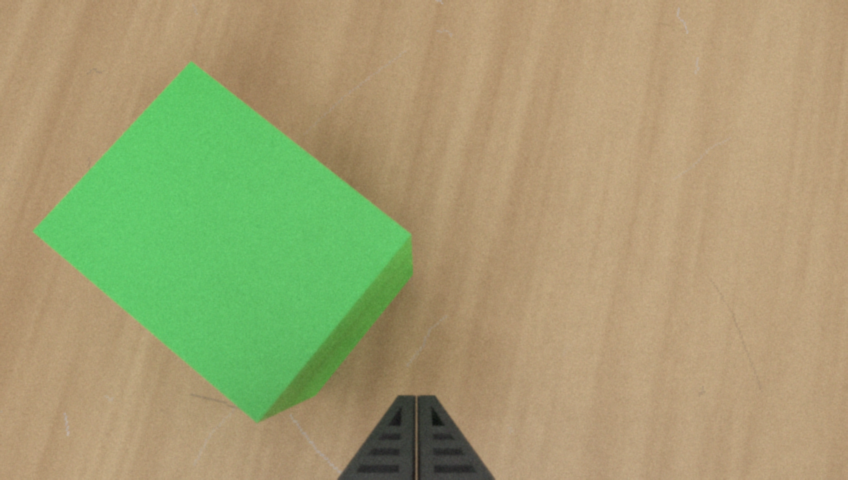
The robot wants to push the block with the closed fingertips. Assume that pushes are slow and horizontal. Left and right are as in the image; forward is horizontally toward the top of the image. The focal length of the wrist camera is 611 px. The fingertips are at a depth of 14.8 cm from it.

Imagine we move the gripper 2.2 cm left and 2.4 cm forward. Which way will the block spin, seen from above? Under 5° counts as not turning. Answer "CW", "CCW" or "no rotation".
no rotation

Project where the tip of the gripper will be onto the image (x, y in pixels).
(328, 309)

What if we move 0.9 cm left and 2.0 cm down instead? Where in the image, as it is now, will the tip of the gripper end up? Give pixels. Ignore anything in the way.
(385, 402)

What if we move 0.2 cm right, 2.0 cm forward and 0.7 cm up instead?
(425, 324)

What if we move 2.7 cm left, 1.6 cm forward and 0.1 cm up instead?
(305, 344)

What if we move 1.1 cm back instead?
(416, 457)
